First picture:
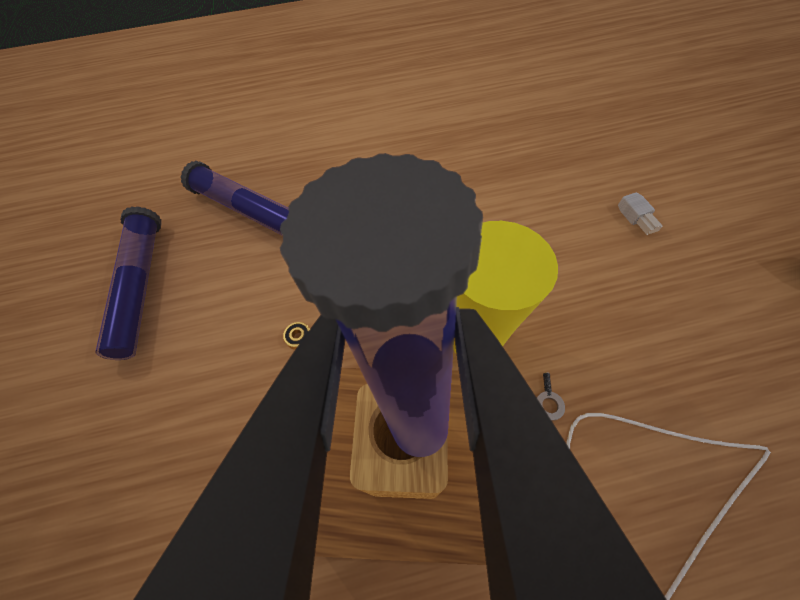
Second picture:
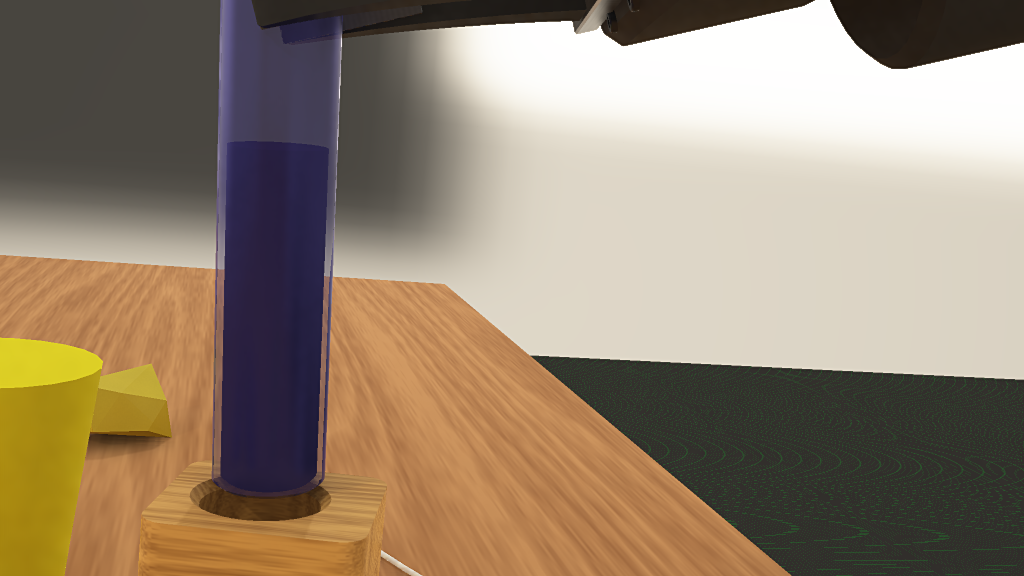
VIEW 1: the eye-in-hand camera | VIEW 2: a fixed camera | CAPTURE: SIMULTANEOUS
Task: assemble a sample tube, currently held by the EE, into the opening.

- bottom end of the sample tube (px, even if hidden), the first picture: (420, 428)
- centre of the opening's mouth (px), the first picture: (401, 428)
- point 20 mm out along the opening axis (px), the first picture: (399, 418)
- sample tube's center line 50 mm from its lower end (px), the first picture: (413, 392)
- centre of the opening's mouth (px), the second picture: (261, 496)
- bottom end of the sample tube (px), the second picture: (268, 479)
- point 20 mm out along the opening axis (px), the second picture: (268, 403)
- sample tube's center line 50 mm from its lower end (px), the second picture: (275, 253)
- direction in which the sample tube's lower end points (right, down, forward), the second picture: [-0.07, 0.98, 0.19]
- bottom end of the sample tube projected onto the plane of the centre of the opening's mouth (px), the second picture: (268, 483)
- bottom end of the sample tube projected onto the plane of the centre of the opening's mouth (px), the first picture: (420, 428)
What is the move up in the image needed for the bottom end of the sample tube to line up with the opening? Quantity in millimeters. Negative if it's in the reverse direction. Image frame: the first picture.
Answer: -0.1
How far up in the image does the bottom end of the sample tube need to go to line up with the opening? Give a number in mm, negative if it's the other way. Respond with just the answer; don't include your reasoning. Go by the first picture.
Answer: -0.1
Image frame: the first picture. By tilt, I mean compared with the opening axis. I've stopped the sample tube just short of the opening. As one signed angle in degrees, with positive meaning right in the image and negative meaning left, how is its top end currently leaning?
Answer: -3°
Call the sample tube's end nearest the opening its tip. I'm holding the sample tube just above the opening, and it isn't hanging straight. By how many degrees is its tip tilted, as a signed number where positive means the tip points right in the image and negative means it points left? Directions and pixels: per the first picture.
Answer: 3°
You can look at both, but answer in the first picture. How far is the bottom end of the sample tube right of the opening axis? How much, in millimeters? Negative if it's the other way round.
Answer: +8.3
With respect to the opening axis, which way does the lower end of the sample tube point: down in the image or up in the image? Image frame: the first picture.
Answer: down
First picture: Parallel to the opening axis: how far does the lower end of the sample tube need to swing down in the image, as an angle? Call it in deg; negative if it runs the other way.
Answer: -2
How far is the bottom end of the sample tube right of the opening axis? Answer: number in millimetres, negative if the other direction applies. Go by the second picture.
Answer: +1.3
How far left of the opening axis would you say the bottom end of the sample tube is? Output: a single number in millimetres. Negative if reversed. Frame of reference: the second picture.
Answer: -1.3
